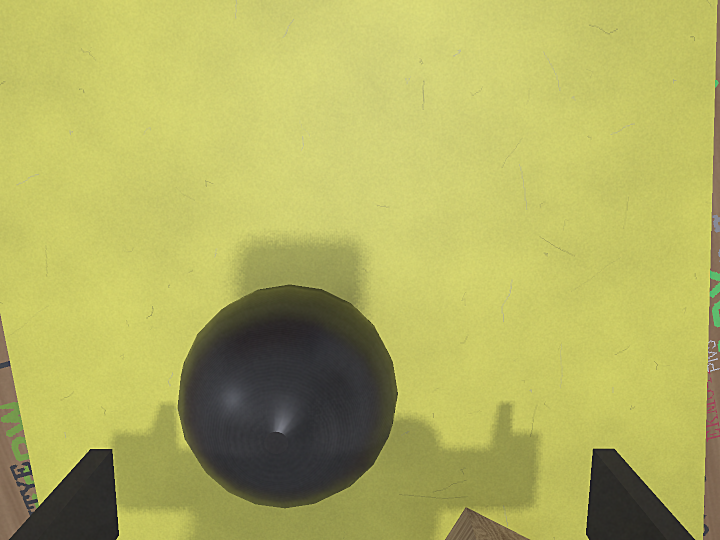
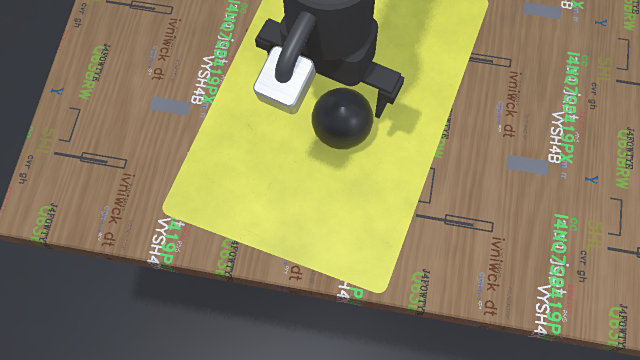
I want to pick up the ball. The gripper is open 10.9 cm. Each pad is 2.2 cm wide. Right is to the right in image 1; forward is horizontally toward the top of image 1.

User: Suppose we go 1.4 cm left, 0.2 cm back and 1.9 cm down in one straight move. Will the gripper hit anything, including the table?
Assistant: No.
